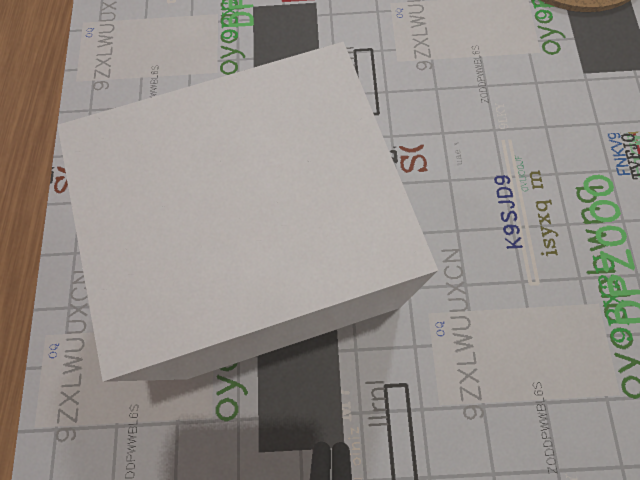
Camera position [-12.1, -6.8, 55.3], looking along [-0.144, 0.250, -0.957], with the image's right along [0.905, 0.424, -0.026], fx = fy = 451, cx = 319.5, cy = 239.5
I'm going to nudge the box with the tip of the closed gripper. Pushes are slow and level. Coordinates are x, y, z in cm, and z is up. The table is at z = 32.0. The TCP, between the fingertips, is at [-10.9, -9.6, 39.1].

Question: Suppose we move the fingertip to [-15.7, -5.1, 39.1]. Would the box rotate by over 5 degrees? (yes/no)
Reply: no
